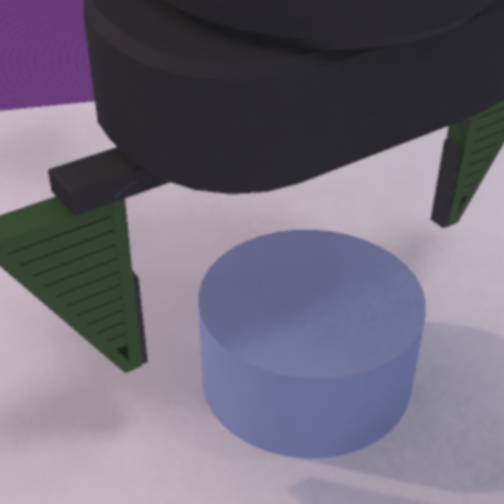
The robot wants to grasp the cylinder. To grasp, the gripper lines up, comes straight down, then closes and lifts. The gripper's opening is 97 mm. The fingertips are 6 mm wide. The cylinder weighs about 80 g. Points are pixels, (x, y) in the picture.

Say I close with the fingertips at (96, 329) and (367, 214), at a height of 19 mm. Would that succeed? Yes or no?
No
